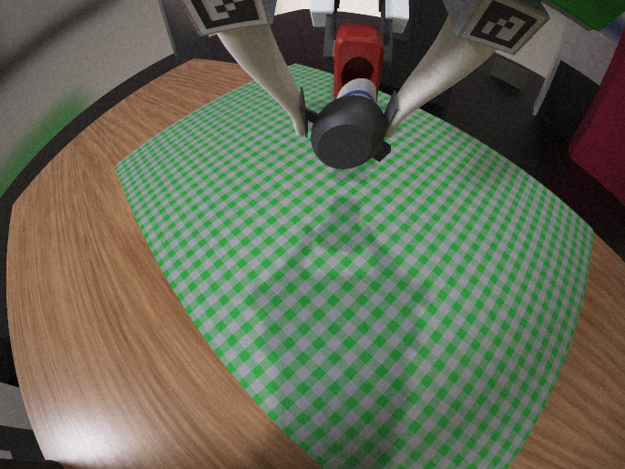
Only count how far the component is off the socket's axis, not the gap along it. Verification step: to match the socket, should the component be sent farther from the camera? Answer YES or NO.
NO
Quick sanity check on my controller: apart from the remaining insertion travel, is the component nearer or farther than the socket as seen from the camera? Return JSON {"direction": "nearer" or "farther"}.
{"direction": "farther"}
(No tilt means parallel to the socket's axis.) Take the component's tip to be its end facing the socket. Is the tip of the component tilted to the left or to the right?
The tip is tilted to the right.
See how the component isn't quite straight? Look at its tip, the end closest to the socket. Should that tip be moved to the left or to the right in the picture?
Left
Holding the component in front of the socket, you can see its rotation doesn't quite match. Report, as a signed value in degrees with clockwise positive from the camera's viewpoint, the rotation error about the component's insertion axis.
+27 degrees
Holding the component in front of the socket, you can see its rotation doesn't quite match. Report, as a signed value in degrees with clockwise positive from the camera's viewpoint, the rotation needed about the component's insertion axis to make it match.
-27 degrees
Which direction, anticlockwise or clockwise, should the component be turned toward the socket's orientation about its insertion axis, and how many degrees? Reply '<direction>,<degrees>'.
anticlockwise,27
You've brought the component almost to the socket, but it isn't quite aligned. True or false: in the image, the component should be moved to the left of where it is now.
False
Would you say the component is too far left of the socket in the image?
Yes
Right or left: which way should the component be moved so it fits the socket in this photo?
right
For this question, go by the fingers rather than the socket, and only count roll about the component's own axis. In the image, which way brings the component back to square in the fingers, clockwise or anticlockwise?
anticlockwise
